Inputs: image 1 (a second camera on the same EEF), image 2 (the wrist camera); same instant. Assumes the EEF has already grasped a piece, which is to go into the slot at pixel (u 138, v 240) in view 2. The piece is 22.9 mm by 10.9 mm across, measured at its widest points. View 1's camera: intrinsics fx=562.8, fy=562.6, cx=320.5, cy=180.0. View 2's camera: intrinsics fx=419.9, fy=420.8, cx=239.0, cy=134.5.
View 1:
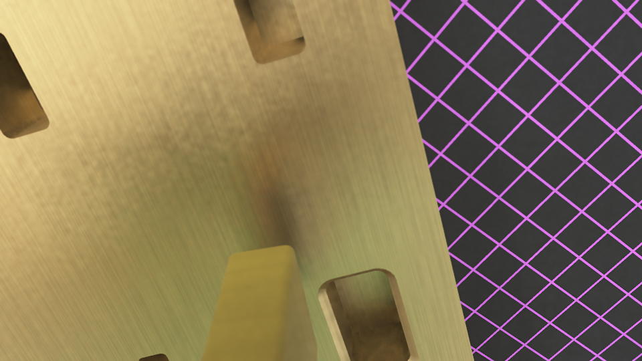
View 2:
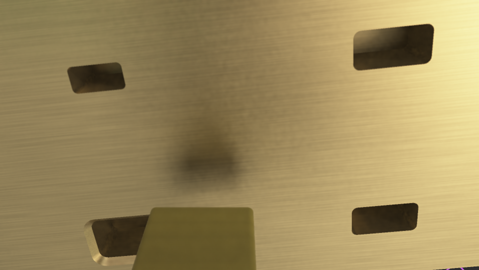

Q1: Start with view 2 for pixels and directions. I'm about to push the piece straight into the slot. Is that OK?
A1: No. Turn the piece 6 degrees anticlockwise, as seen from its back end. Move the piece 15 mm to the left and 19 mm away from the viewer. Then push it straight in.
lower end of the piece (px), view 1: x=275, y=304
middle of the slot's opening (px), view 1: x=370, y=328
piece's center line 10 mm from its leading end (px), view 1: x=270, y=345
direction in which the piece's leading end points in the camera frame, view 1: [0.00, -0.42, 0.91]
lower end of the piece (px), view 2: x=202, y=226
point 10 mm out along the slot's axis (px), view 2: x=129, y=266
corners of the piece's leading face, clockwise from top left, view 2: x=150, y=206, x=253, y=206, x=252, y=245, x=154, y=245
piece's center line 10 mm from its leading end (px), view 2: x=199, y=256
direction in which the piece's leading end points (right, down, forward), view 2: [0.00, -0.42, 0.91]
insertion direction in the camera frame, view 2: [0.00, -0.42, 0.91]
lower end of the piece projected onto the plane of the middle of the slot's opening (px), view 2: x=206, y=194
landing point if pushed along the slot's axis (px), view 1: x=280, y=262
